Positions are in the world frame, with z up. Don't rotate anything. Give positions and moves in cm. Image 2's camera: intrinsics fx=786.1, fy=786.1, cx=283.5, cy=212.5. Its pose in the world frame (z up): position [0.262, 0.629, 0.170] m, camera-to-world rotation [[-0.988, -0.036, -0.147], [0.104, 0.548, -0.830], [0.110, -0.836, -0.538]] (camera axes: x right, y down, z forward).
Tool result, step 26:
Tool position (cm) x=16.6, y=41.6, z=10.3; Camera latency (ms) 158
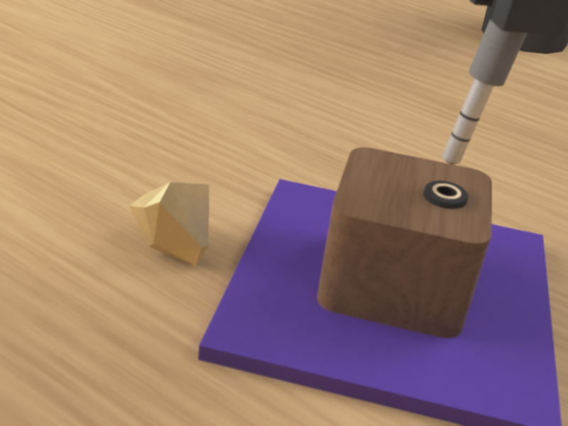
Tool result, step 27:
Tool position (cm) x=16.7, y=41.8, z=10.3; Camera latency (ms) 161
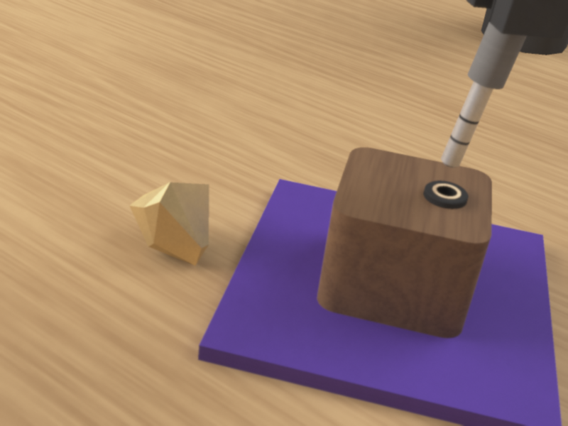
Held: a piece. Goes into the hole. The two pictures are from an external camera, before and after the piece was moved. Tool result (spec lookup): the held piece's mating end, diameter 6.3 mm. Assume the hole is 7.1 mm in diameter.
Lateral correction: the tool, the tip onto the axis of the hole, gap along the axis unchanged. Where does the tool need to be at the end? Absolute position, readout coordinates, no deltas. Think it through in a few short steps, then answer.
Now at x=16.7, y=41.8, z=10.3
Move by x=-0.1, y=0.0, z=0.0
x: 16.7 - 0.1 = 16.6
y: 41.8 + 0.0 = 41.8
z: 10.3 + 0.0 = 10.3
Answer: x=16.6, y=41.8, z=10.3
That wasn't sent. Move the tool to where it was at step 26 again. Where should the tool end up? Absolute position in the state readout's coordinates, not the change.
x=16.6, y=41.6, z=10.3
